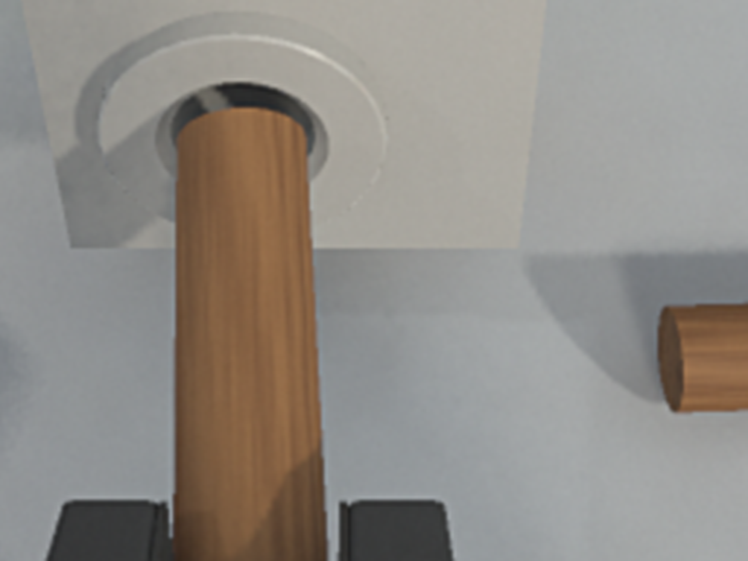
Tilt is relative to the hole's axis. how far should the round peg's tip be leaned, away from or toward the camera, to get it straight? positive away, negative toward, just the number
+13.1°
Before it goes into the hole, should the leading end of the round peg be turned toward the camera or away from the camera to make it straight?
away
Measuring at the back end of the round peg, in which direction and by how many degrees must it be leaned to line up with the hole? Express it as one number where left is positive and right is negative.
+5.3°
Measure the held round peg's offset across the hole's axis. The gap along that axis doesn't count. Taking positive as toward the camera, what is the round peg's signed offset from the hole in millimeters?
+3.4 mm
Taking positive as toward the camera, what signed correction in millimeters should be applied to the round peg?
-3.4 mm
